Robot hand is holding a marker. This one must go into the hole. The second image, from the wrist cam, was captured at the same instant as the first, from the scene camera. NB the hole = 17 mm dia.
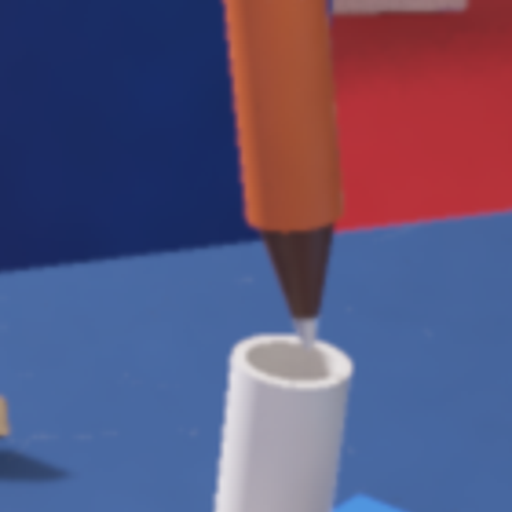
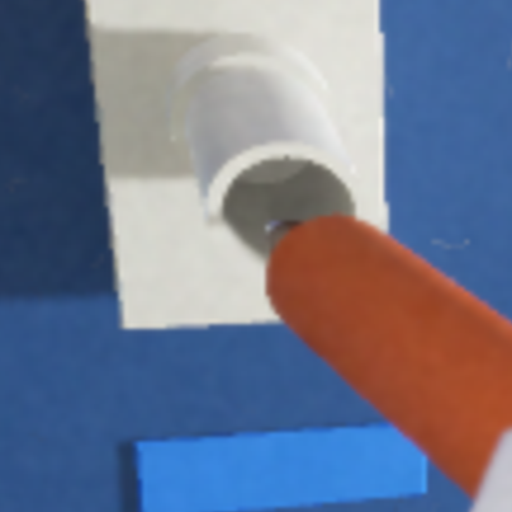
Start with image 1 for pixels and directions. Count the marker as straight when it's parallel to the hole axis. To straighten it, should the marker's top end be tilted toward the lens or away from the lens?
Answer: Toward the lens, 2 degrees.
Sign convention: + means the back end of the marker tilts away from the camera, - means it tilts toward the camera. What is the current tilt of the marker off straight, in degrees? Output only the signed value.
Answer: +2
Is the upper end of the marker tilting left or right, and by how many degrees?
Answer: Left, 12 degrees
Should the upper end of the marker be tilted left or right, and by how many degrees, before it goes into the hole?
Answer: Right, 12 degrees
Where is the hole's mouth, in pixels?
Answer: (292, 361)
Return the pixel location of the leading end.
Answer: (308, 348)
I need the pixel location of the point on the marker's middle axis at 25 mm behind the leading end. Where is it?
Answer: (295, 209)
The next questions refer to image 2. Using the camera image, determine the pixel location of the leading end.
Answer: (272, 227)
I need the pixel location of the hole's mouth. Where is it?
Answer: (290, 214)
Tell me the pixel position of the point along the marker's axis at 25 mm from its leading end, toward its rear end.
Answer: (337, 280)
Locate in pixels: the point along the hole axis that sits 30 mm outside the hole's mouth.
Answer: (320, 295)
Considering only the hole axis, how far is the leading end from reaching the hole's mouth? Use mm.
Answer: 3.1 mm
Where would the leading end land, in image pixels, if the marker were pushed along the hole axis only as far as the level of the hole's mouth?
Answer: (270, 219)
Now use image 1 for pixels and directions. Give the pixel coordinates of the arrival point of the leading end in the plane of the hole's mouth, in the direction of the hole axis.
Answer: (306, 364)
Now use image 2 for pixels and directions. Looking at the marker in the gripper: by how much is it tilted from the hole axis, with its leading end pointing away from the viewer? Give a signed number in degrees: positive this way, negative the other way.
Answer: 1
